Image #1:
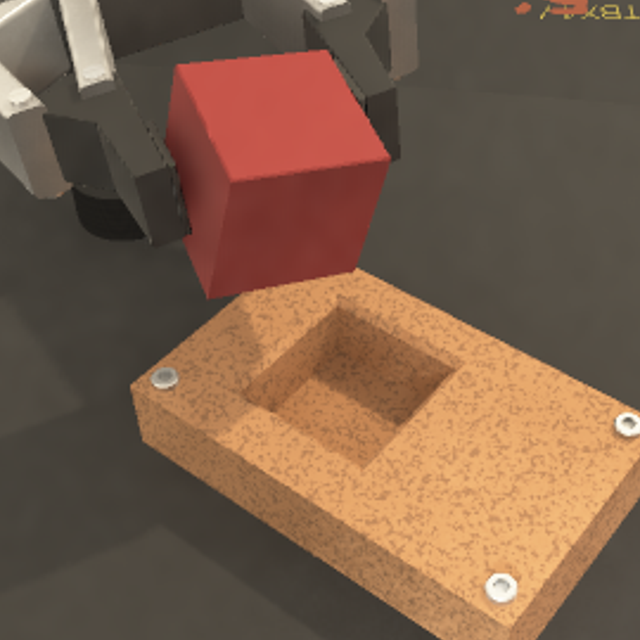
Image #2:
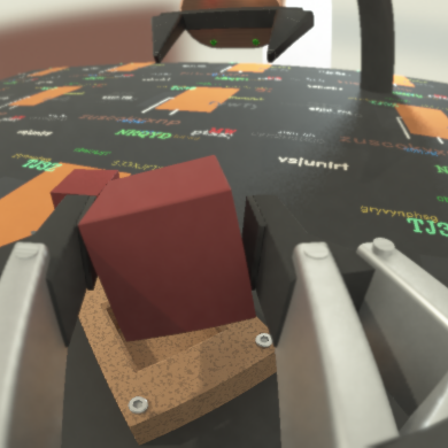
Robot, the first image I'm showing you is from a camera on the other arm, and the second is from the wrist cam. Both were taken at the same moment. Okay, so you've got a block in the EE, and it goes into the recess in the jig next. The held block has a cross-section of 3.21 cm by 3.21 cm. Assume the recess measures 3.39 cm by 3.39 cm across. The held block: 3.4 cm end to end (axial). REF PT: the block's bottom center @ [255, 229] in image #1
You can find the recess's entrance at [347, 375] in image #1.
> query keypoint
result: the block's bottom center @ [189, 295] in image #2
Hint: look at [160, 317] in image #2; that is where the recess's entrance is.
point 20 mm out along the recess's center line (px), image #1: [344, 310]
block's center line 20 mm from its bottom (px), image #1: [271, 161]
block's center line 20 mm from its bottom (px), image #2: [171, 233]
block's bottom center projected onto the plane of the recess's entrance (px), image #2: [193, 357]
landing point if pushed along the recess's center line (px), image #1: [267, 335]

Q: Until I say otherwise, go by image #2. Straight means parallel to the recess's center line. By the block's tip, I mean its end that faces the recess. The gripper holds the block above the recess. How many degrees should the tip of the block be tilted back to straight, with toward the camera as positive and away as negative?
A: -12°

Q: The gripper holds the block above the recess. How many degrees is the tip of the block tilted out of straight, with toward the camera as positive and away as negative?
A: +12°

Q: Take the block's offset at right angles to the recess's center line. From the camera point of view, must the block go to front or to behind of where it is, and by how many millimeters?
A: To behind, 19.9 mm

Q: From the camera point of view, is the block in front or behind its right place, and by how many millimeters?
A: In front, 19.9 mm

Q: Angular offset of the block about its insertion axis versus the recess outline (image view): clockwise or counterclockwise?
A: clockwise

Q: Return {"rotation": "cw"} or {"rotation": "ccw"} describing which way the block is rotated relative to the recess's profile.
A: {"rotation": "cw"}

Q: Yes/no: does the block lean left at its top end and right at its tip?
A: yes

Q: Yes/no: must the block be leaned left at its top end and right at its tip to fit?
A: no

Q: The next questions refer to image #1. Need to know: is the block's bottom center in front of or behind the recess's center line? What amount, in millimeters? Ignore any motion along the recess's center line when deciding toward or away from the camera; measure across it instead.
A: 14.4 mm behind

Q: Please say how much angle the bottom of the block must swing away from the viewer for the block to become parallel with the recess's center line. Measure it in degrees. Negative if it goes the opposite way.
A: -7

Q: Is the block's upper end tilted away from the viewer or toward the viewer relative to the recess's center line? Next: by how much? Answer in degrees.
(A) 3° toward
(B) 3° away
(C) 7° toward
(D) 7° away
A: C
